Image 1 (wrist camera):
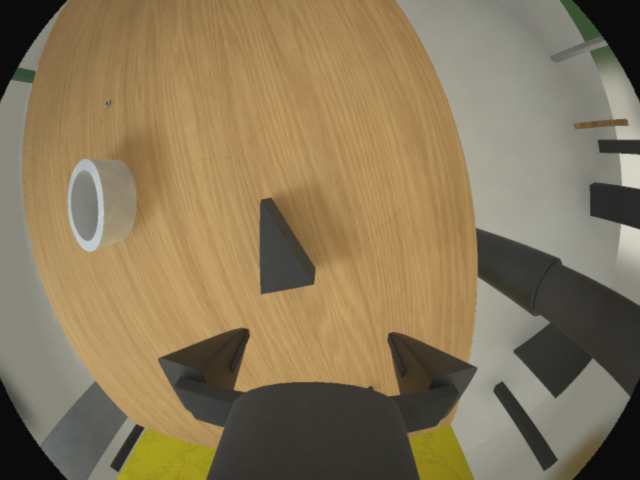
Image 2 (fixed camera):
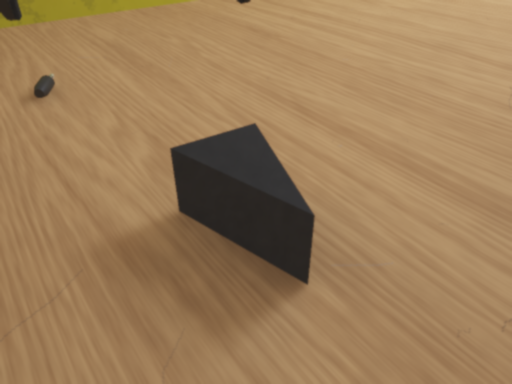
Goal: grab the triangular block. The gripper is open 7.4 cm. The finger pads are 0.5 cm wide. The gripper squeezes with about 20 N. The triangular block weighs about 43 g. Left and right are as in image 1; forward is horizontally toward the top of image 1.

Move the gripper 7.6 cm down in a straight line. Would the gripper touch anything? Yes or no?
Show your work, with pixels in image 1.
Path of the gripper's tip: [318, 337] to [320, 279]
Height above the table: 8.6 cm to 1.0 cm
After 5.4 cm, a finger hits the triangular block at [270, 286].
Answer: Yes
